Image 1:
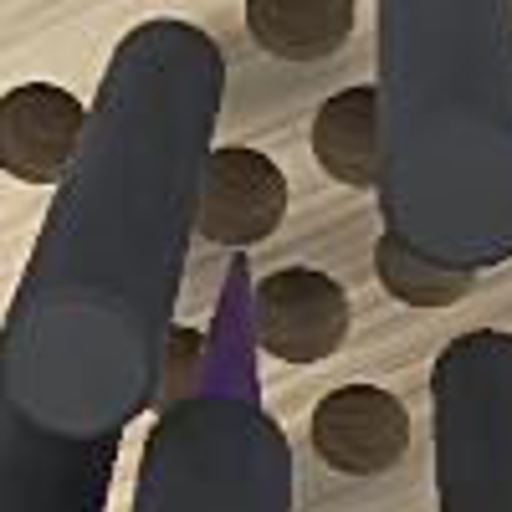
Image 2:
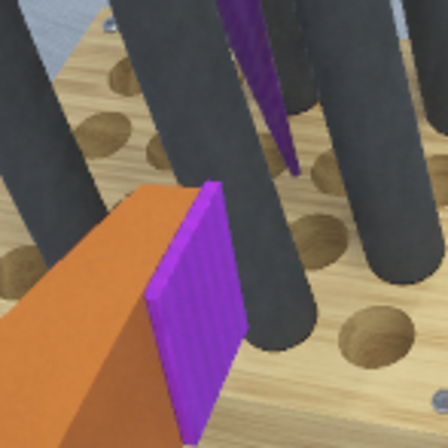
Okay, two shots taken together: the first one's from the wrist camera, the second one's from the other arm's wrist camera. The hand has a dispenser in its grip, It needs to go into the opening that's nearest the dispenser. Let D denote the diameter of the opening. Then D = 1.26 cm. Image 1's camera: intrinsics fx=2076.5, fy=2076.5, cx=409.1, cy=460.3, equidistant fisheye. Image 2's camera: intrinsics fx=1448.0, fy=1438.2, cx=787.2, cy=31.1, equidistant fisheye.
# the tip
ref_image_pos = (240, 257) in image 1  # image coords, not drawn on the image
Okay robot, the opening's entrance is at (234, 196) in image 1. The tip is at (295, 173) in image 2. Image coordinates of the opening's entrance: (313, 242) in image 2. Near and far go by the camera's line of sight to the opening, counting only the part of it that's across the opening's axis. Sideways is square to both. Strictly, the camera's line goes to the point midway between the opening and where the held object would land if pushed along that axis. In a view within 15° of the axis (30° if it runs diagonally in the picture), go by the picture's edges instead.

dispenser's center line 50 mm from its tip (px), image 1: (216, 462)
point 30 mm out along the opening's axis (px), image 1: (216, 298)
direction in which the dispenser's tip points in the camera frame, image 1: [-0.03, -0.45, 0.89]
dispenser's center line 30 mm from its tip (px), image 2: (247, 36)
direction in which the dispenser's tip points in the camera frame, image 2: [0.01, 0.74, 0.68]
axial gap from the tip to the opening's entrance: 14.4 mm
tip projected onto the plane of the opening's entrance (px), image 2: (314, 231)
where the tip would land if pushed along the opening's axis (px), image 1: (247, 211)
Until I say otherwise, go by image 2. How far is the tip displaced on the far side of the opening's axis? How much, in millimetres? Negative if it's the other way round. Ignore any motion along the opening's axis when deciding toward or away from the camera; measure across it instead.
2.2
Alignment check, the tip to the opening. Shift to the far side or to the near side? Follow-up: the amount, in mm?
near side, 2.2 mm
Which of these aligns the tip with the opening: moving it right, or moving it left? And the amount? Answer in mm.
left, 0.8 mm
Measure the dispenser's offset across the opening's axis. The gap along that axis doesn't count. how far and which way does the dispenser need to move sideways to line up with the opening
0.8 mm left
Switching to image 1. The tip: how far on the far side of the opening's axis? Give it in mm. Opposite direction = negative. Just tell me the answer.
1.5
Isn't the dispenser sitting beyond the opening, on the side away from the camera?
Yes
